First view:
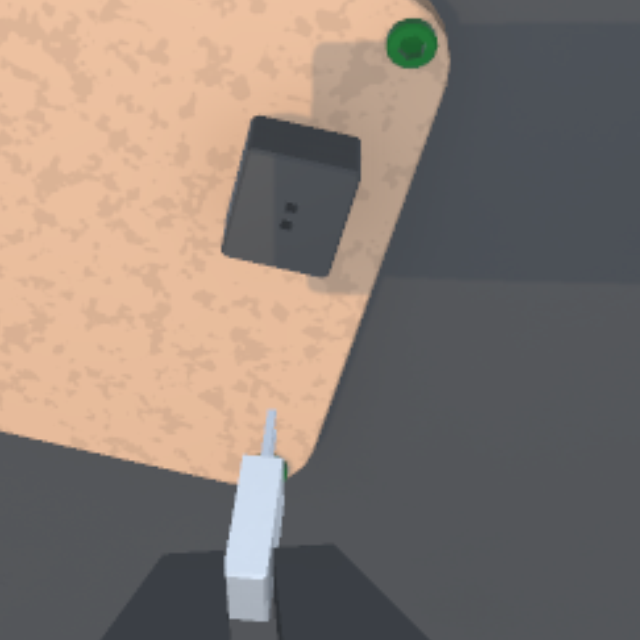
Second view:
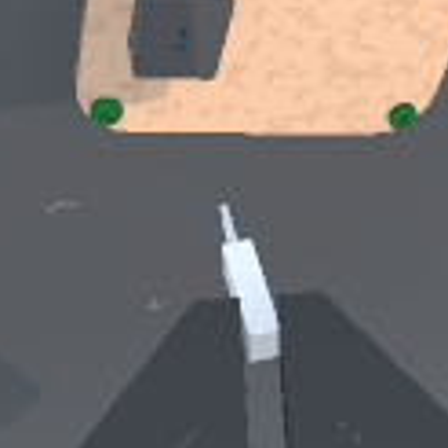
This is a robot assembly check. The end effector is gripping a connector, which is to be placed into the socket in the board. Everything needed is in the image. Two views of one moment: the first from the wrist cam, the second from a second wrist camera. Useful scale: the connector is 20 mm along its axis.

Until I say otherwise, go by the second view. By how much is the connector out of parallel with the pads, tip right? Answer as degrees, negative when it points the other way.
-11

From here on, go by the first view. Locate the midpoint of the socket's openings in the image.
(288, 217)

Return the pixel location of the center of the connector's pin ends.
(272, 422)

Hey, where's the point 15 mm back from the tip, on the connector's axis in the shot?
(253, 548)

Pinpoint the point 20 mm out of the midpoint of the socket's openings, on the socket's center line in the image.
(279, 326)

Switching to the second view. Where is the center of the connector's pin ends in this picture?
(223, 213)

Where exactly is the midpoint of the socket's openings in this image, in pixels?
(183, 40)

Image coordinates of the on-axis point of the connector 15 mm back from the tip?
(253, 308)

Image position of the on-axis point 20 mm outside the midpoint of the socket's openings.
(205, 134)

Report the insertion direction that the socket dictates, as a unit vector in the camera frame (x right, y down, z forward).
[-0.16, -0.63, 0.76]

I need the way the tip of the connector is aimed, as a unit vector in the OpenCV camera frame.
[-0.20, -0.61, 0.77]

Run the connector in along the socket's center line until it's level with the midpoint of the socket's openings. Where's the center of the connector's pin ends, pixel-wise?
(182, 40)

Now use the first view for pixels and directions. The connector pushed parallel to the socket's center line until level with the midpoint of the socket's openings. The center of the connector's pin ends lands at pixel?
(289, 217)
